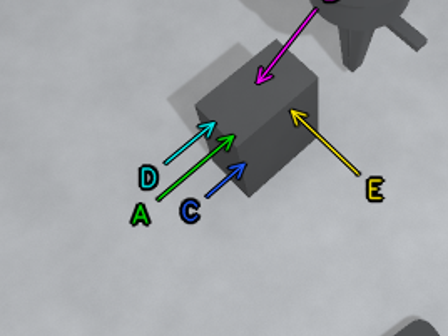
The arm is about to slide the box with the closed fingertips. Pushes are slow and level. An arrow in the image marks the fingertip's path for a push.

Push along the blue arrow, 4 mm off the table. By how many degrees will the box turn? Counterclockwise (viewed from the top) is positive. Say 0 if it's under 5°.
0
